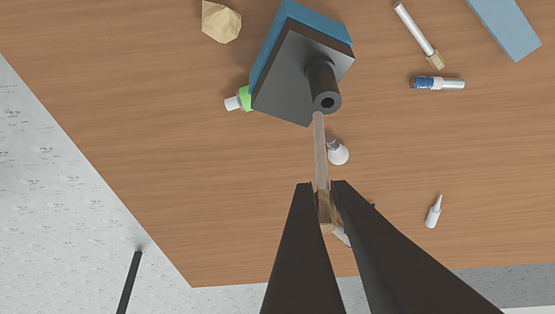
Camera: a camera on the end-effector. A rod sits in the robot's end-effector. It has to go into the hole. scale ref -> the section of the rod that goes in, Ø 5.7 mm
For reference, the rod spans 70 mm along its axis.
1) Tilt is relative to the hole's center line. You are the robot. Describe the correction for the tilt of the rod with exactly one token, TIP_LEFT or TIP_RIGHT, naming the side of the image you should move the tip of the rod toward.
TIP_LEFT

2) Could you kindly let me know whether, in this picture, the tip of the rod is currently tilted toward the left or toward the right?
The tip is tilted toward the right.

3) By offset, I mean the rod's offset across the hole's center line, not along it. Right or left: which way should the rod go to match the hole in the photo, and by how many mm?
Right, 6.9 mm

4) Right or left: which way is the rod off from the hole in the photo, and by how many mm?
Left, 6.9 mm

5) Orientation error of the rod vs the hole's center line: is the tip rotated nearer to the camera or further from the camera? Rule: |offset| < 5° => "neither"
neither

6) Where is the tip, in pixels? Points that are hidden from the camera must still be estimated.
(317, 114)

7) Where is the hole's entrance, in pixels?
(327, 103)

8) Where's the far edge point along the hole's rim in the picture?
(328, 108)

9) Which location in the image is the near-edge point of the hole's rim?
(326, 98)

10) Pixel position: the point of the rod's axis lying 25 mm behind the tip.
(319, 147)

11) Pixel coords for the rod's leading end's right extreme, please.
(322, 113)

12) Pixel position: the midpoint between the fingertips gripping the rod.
(321, 187)

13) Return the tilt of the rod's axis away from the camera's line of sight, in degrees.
41

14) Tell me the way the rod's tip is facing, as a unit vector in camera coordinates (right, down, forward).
[0.04, -0.76, 0.65]

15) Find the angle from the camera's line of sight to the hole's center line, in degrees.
38

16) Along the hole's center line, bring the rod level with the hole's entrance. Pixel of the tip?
(315, 105)

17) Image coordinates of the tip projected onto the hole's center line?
(330, 112)

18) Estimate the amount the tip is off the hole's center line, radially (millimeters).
6.9
